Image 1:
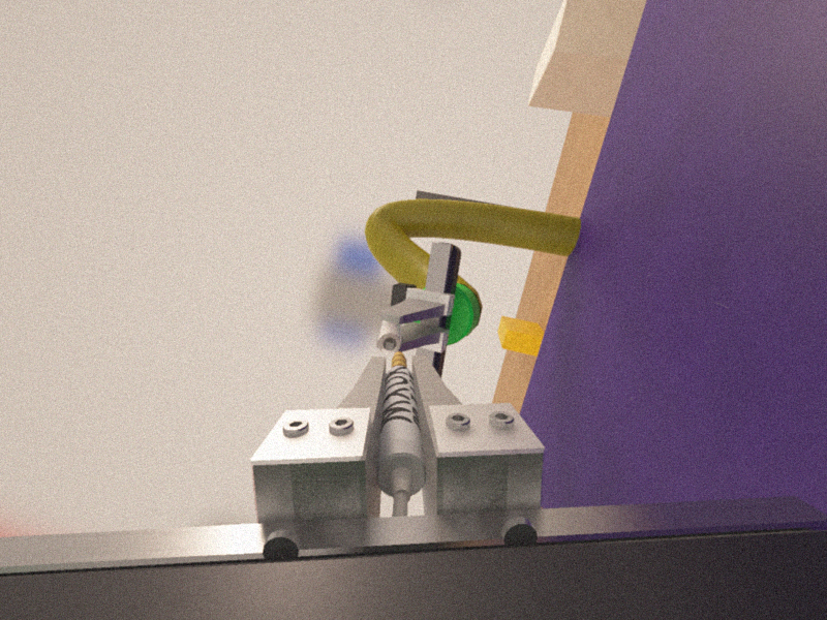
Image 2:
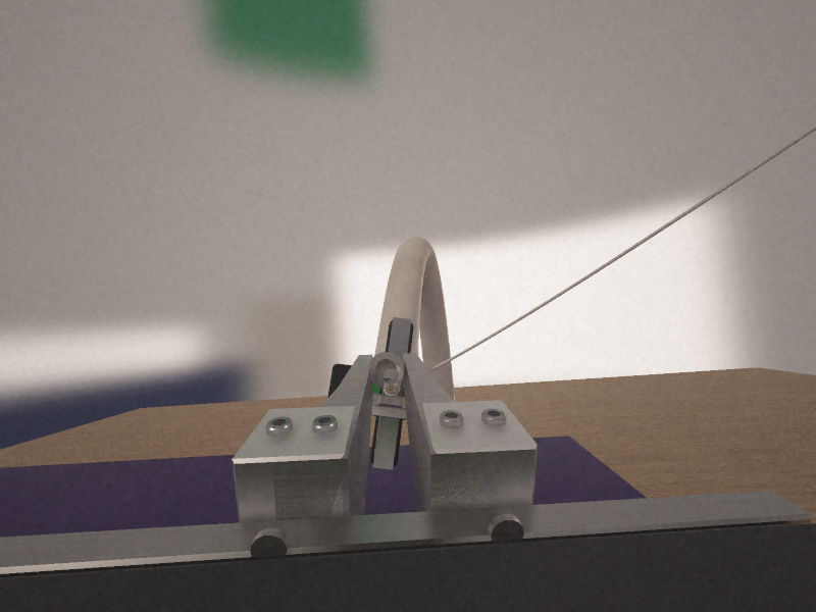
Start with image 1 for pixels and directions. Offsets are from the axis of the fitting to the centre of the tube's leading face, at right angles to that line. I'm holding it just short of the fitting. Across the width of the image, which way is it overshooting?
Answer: To the left.

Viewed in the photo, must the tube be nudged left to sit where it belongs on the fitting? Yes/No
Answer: No

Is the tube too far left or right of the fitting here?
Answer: left
